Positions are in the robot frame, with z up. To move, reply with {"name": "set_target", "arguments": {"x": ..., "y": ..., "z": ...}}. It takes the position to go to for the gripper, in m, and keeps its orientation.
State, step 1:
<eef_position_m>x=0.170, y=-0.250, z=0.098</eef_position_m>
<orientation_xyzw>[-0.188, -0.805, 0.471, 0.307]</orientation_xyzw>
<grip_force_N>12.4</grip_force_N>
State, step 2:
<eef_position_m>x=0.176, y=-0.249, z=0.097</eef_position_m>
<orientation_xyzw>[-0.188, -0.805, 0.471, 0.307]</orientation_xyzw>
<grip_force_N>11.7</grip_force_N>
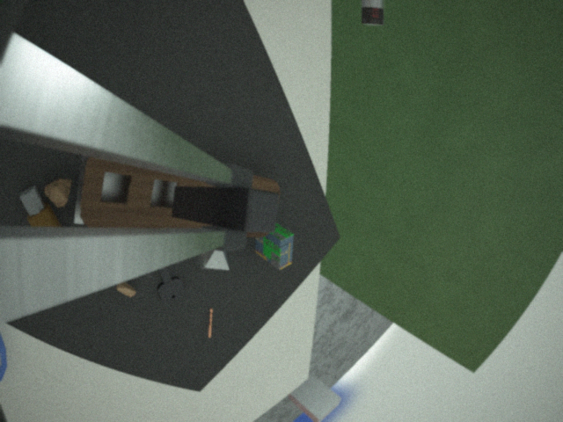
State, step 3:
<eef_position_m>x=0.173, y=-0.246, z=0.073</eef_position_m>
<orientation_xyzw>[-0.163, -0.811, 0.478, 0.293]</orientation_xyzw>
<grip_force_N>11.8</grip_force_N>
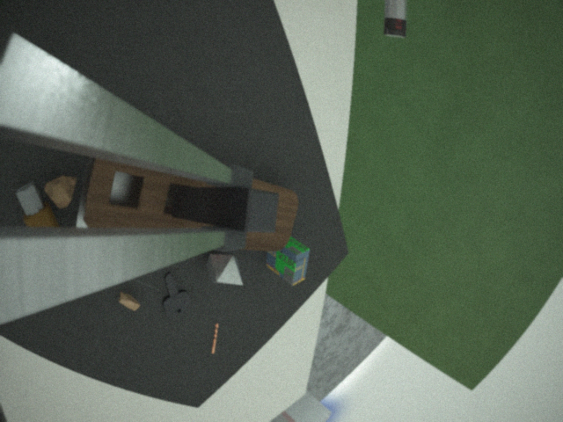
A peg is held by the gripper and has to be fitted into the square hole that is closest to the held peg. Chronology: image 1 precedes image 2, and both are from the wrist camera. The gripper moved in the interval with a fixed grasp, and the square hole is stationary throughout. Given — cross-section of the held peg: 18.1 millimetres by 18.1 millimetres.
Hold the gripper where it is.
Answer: {"name": "set_target", "arguments": {"x": 0.173, "y": -0.246, "z": 0.073}}
